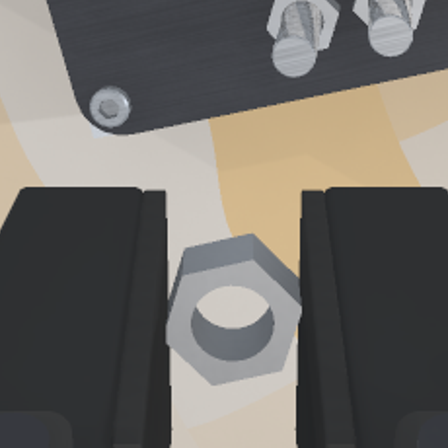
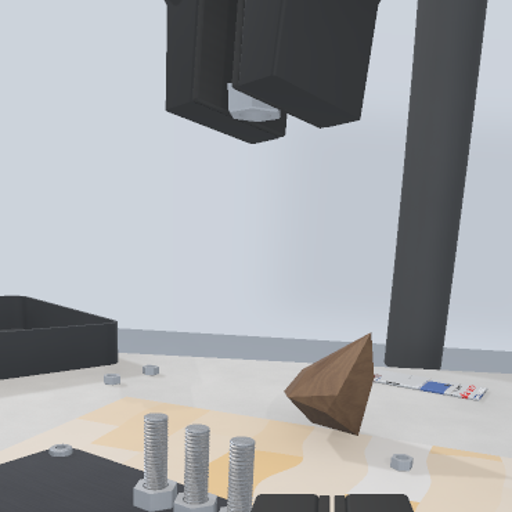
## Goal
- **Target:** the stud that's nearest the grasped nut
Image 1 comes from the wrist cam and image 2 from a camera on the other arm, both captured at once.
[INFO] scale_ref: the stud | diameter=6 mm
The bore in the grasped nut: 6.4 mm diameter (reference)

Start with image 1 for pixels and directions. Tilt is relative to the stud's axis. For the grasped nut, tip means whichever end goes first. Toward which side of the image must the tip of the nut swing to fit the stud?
Right

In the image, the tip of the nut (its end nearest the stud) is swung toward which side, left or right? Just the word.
left

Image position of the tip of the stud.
(293, 57)

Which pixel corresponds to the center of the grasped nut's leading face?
(232, 292)

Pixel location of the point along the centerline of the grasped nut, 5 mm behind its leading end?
(232, 323)

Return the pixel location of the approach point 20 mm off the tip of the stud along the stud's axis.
(281, 105)

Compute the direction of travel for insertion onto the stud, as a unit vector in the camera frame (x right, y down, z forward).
[0.12, -0.24, 0.96]

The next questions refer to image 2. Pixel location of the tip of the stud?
(242, 440)

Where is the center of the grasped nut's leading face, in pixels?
(255, 115)

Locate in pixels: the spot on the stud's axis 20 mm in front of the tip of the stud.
(246, 355)

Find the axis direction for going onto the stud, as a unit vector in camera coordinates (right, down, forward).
[-0.08, 0.96, 0.27]

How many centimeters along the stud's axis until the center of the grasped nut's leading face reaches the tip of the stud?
6.86 cm

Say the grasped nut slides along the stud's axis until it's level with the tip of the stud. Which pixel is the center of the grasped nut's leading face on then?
(240, 440)

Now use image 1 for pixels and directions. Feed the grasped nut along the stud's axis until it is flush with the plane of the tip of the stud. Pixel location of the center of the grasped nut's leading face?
(293, 53)
